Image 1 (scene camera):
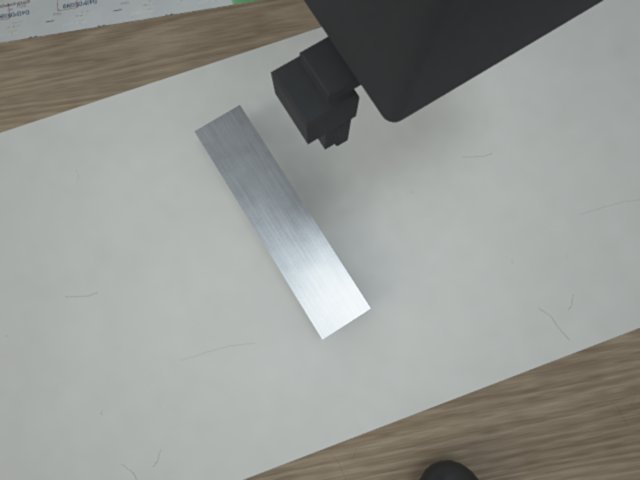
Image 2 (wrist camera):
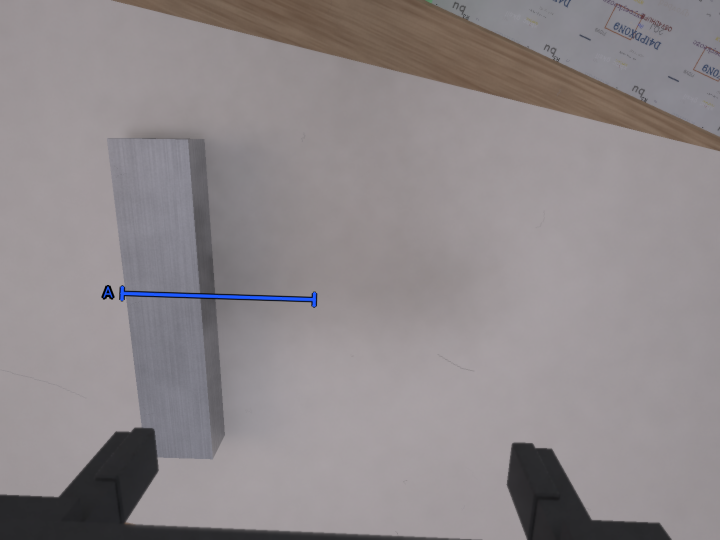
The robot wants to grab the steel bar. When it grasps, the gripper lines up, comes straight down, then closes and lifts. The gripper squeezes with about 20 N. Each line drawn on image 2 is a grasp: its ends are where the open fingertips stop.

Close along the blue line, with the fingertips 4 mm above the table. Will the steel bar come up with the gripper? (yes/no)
yes

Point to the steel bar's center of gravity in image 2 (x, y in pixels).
[173, 305]
